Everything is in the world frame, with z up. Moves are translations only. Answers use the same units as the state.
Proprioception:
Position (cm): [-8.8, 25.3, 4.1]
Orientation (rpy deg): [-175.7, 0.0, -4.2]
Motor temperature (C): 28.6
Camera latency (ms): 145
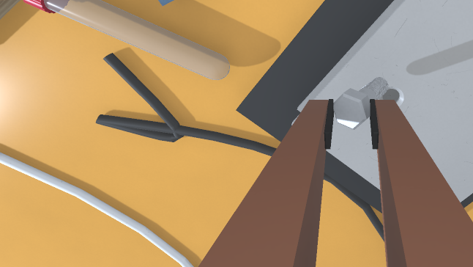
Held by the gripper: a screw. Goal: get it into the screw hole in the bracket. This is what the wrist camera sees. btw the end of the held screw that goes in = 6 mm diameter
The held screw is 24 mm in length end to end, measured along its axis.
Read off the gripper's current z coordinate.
4.1 cm

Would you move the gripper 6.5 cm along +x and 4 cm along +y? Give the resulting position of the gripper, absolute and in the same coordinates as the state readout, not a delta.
[-2.3, 29.3, 4.1]
